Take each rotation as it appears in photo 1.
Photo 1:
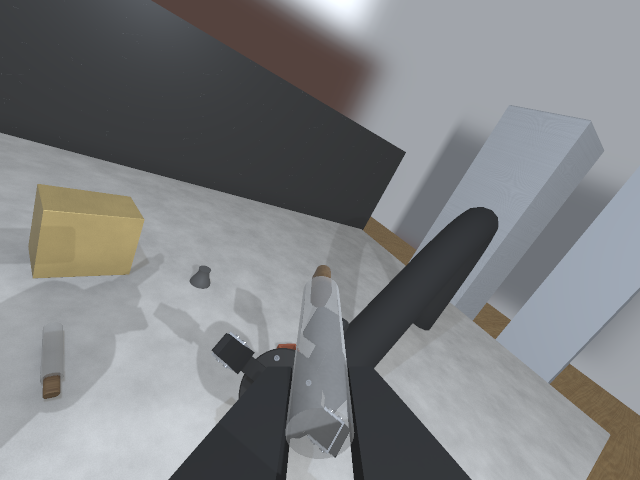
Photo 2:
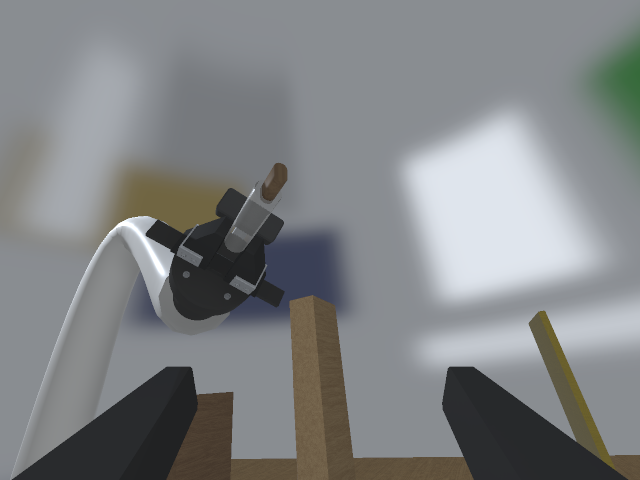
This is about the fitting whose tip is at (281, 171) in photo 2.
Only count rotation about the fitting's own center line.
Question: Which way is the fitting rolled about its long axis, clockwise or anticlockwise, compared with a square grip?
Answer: Clockwise
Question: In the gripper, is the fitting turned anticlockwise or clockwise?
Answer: Clockwise
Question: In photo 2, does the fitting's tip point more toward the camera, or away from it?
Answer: Toward
